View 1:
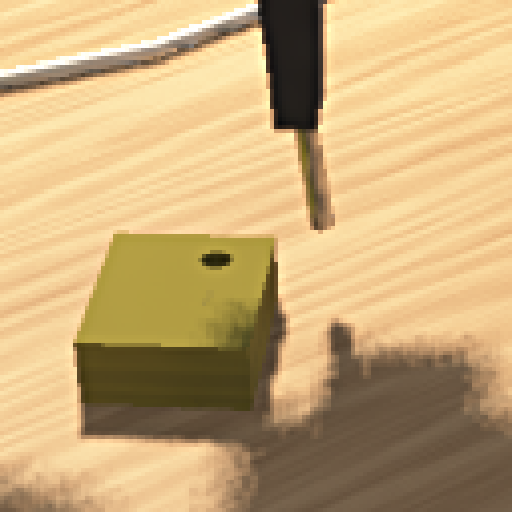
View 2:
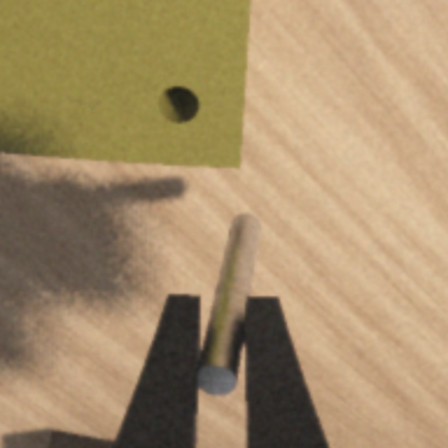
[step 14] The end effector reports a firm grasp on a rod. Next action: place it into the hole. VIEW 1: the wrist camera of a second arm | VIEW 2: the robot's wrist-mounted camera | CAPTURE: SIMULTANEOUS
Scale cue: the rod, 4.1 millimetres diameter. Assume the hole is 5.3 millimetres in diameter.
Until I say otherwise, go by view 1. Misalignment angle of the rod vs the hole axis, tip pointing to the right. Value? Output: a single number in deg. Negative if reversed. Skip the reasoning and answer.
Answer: 7
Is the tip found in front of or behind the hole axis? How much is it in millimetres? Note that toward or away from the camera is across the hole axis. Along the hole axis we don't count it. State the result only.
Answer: Behind, 7 mm
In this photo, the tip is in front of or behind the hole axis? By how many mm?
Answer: Behind, 7 mm
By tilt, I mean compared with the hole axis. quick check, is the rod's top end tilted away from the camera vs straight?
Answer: no
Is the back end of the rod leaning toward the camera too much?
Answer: Yes
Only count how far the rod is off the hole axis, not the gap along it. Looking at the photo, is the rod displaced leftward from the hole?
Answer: No
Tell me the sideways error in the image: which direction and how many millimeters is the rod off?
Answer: Right, 18 mm
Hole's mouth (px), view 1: (215, 259)
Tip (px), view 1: (322, 223)
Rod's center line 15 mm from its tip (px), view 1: (309, 149)
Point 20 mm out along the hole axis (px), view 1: (208, 152)
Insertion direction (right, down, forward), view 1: [0.09, 0.81, 0.58]
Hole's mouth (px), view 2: (178, 104)
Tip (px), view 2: (245, 226)
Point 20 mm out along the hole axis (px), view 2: (165, 191)
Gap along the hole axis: 2 mm
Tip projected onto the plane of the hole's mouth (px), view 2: (245, 217)
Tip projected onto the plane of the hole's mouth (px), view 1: (323, 234)
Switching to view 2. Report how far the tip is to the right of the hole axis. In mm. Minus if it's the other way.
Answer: 9
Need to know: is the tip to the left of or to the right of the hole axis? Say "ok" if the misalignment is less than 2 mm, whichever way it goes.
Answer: Right
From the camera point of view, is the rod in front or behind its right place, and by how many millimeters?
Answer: Behind, 17 mm
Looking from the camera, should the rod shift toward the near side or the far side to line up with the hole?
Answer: Near side
